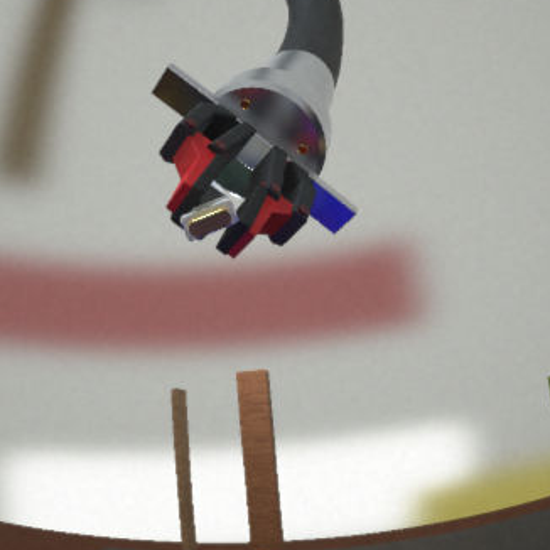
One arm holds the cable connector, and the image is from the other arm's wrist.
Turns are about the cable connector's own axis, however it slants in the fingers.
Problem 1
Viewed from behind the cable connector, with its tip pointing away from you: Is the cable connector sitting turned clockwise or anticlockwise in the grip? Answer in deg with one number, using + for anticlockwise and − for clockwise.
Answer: +31.3
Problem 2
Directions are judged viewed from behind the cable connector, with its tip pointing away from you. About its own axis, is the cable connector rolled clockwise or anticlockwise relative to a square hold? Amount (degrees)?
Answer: 31.3° anticlockwise
